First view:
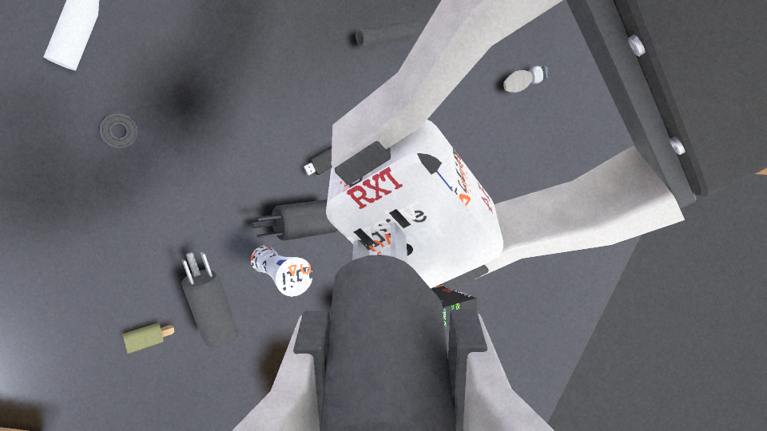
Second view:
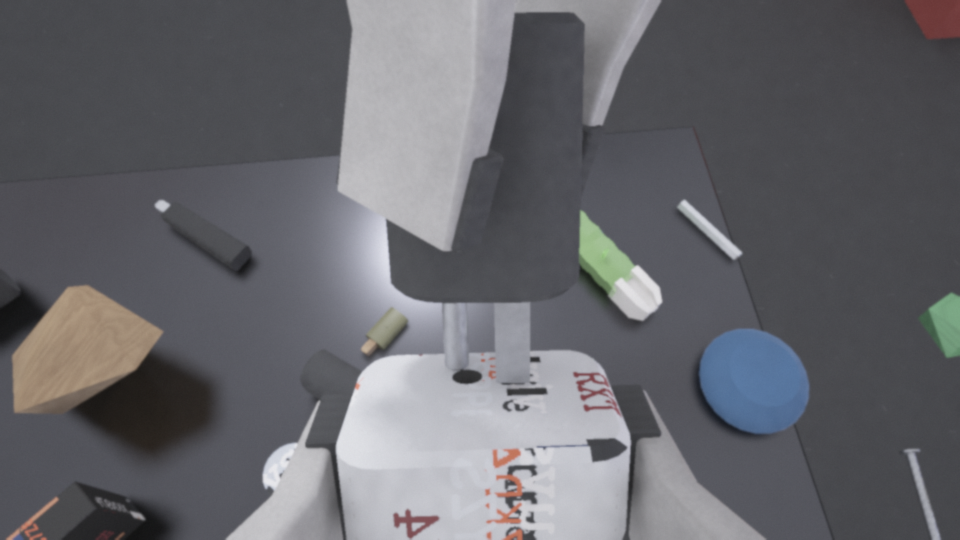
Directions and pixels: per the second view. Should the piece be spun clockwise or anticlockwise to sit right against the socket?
anticlockwise
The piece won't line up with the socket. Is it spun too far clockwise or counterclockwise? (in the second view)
It's spun 3.6° too far clockwise.
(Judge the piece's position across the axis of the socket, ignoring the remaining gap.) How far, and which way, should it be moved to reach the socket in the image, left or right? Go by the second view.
2.0 mm right
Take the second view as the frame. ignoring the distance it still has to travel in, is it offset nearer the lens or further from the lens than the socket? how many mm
further from the lens, 2.5 mm
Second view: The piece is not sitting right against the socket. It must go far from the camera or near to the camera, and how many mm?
Near to the camera, by 2.5 mm.
